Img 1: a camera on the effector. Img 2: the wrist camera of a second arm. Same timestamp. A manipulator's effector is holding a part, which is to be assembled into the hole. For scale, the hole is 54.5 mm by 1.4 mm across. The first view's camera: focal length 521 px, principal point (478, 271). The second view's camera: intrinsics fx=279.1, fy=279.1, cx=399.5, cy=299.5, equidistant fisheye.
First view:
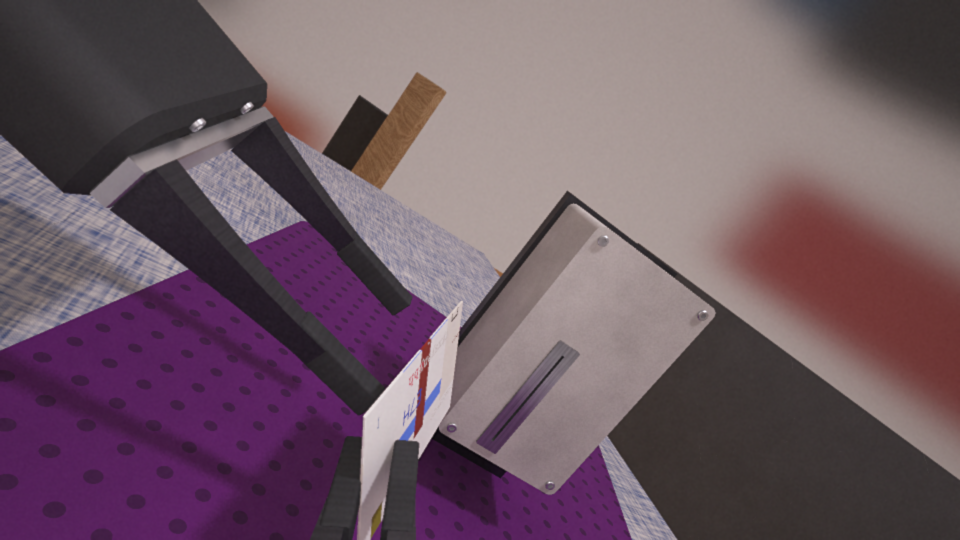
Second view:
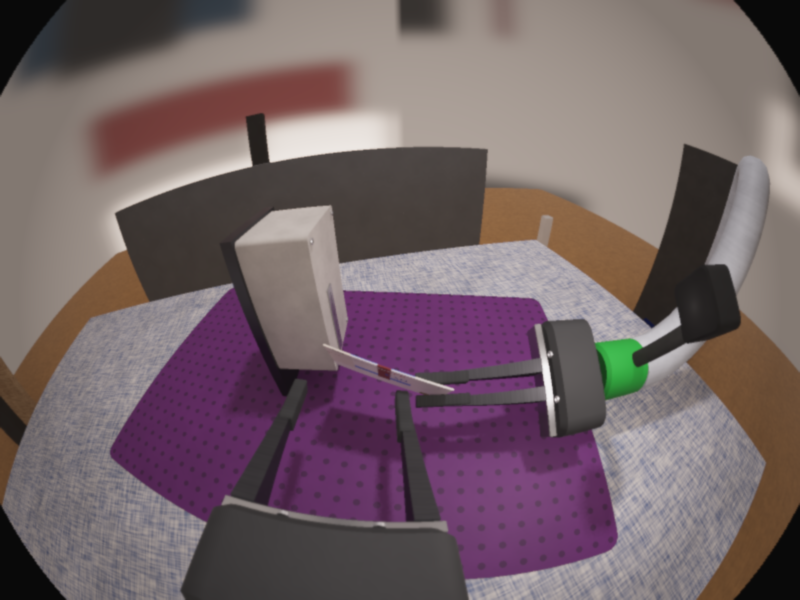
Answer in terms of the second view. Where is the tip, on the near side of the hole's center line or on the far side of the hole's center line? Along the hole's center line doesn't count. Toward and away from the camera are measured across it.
Near side

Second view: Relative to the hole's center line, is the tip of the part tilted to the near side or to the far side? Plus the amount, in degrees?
Far side, 2.5 degrees

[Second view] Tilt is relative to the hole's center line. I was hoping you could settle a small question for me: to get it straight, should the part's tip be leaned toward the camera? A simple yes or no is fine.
Yes

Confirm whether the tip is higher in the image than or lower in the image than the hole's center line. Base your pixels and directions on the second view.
Lower

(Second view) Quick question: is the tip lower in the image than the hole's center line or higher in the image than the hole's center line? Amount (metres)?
Lower, 0.0275 m

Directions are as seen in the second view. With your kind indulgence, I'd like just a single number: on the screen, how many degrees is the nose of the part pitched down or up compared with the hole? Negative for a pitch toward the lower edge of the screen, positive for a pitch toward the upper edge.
+19.8°

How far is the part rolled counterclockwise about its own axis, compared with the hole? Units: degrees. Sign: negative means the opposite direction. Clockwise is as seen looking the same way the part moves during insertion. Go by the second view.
28.7
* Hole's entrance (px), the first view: (526, 399)
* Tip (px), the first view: (455, 356)
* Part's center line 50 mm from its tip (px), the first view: (409, 421)
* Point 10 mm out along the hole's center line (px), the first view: (530, 411)
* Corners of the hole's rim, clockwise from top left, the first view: (560, 357), (563, 358), (494, 440), (492, 438)
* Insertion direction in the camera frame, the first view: [-0.06, -0.31, 0.95]
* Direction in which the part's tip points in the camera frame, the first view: [0.28, -0.32, 0.90]
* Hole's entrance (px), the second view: (335, 319)
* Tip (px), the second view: (330, 355)
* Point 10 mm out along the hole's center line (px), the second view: (347, 319)
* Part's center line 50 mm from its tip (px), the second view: (396, 379)
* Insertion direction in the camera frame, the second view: [-1.00, 0.02, 0.00]
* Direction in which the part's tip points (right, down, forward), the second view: [-0.95, -0.31, 0.09]
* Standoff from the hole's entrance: 0.0034 m
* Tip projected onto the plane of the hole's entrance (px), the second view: (326, 354)
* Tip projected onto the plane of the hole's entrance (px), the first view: (455, 352)

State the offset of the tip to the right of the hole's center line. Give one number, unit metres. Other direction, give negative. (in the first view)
-0.0288
